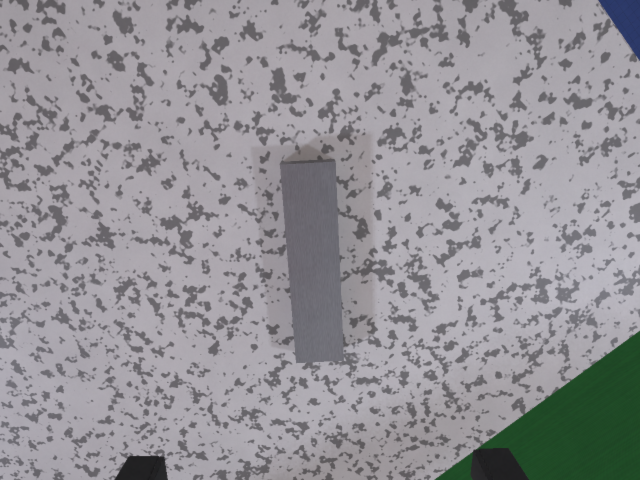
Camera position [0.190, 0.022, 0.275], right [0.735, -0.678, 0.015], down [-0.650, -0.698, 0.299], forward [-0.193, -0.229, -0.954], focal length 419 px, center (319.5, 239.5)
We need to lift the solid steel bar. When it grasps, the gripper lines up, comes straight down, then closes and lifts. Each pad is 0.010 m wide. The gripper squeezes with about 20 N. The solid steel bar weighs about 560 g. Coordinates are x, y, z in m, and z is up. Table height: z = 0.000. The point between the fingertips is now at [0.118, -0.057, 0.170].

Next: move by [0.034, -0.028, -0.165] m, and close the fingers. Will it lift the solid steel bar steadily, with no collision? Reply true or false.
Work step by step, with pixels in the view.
Open fingertips: [309, 268] and [448, 266]
Their height above the table: 0.005 m
Way in: a finger hits the solid steel bar at [307, 280].
Answer: false
